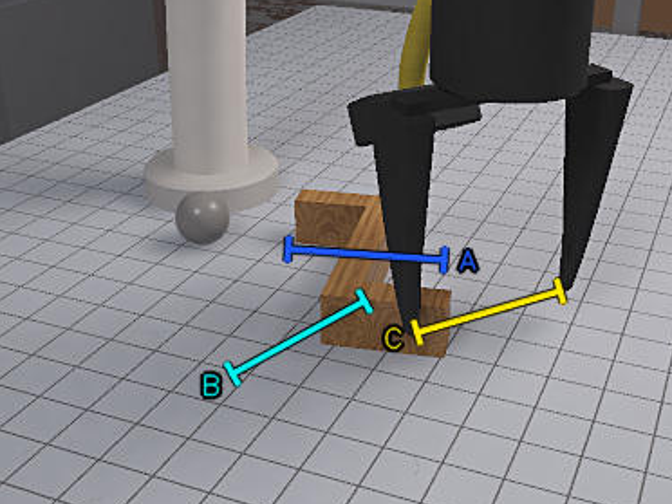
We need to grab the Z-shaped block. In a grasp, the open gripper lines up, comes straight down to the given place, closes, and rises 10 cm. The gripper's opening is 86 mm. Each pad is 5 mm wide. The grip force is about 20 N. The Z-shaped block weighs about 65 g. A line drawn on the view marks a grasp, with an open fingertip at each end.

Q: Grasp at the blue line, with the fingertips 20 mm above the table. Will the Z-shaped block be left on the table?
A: No
